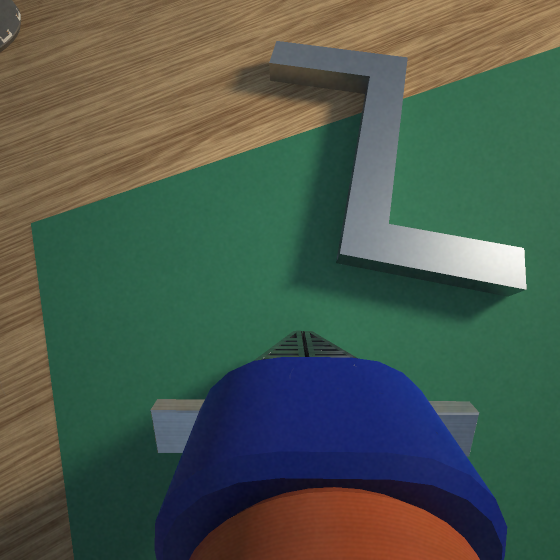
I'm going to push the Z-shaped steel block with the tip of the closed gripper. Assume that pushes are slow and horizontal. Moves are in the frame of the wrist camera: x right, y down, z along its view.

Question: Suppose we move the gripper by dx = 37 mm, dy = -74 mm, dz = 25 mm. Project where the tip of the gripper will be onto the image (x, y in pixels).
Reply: [361, 209]

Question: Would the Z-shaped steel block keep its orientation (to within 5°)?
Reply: Yes

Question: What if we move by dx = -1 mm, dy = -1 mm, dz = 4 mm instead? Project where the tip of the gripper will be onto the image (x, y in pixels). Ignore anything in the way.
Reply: [299, 340]

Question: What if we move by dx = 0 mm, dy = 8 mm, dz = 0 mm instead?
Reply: [302, 360]

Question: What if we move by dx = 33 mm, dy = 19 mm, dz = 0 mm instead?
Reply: [367, 381]
